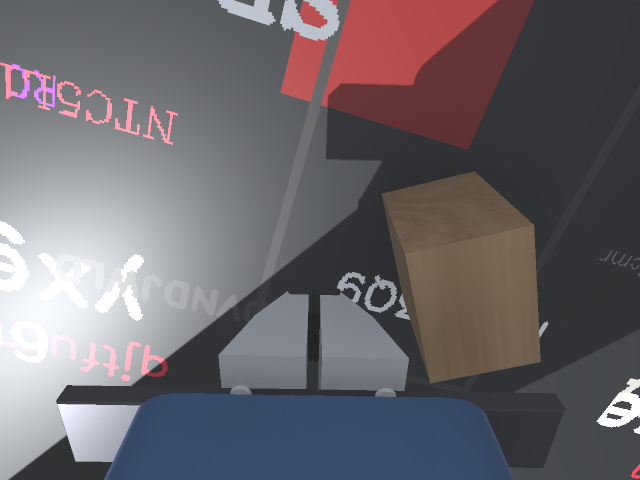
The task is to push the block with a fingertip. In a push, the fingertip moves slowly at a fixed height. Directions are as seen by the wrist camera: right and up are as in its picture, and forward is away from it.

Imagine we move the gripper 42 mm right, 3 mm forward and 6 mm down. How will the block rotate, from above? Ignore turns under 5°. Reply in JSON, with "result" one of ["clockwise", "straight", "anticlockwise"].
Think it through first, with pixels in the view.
The push goes from [313, 311] to [430, 326].
In the view, it goes mostly right.
The center of mass is at [453, 270]. Projected to the push's height, it's at [458, 277].
The push's line passes below the center of mass.
Pushing right, below the center of mass, turns it counterclockwise.
Answer: {"result": "anticlockwise"}

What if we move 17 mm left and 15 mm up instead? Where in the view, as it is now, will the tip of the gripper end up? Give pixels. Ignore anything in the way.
[267, 270]

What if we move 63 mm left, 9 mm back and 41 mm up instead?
[128, 193]

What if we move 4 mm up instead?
[313, 300]
